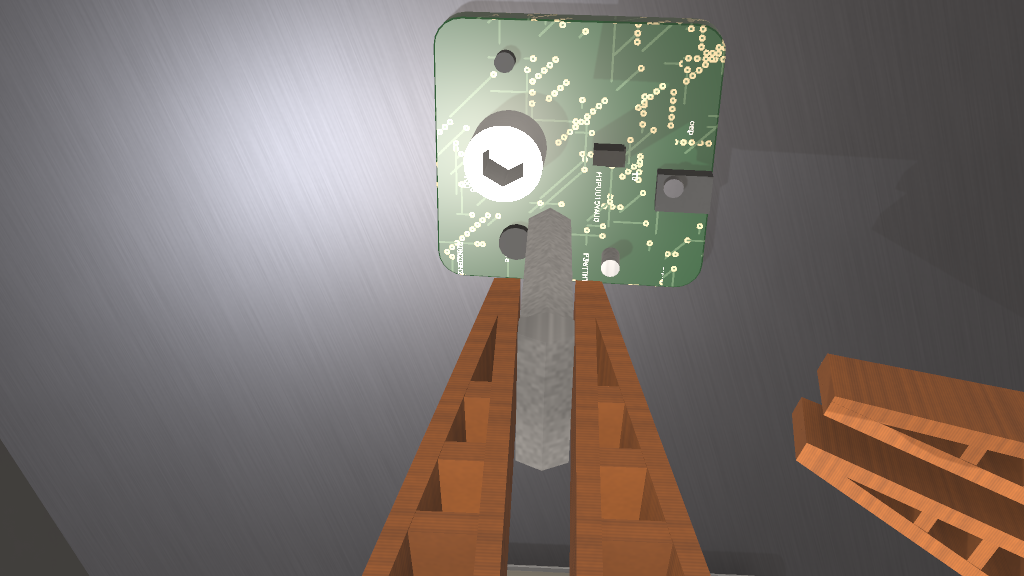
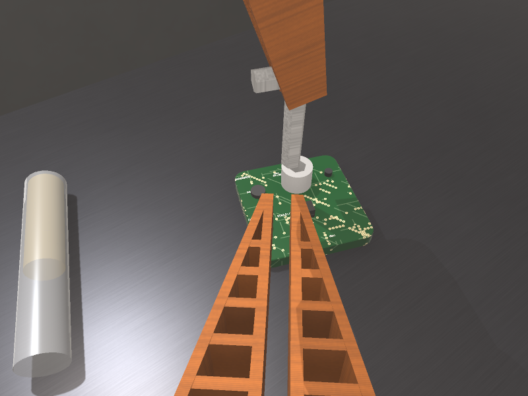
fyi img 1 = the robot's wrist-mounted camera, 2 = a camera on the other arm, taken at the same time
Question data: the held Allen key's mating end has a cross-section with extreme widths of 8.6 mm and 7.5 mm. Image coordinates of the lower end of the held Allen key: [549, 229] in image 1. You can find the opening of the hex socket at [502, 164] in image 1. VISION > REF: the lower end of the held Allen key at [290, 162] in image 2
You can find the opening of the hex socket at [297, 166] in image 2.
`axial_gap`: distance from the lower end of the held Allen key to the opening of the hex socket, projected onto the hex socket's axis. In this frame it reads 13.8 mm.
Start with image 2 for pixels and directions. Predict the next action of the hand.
Tilt the held Allen key's back end 3° farther from the camera, pivoting on its tip. Move the held Allen key 3.1 mm right and 11.9 mm farther from the camera. Then guide it straight in.
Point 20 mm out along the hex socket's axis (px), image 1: [489, 201]
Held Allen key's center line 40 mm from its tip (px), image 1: [546, 336]
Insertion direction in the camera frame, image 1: [0.11, -0.43, 0.90]
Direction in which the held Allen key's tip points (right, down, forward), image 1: [0.05, -0.43, 0.90]
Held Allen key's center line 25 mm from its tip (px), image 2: [294, 118]
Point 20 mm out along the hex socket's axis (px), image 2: [299, 133]
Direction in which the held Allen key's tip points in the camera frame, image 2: [0.00, 0.61, 0.79]
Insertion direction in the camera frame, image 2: [0.01, 0.65, 0.76]
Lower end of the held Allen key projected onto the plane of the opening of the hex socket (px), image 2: [289, 183]
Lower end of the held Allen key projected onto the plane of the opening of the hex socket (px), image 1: [554, 202]
